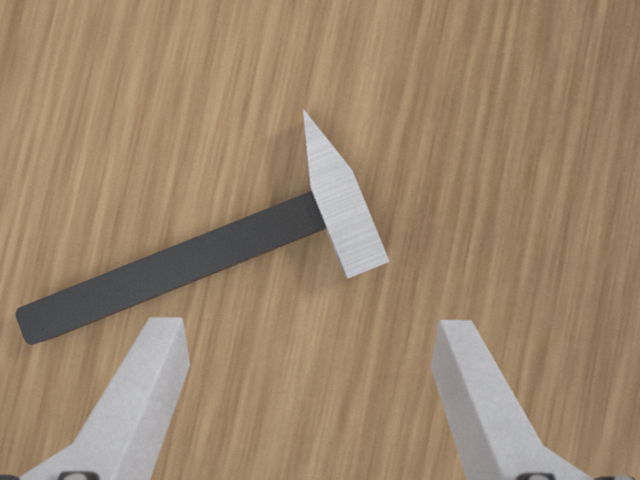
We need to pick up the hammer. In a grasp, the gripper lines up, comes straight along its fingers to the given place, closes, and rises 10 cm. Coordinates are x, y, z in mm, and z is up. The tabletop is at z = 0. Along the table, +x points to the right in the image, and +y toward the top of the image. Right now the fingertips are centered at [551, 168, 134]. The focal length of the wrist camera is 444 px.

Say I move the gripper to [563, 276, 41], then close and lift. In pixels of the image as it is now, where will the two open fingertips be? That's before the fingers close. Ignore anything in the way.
[265, 88] and [404, 91]

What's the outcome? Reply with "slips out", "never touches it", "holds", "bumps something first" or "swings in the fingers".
never touches it
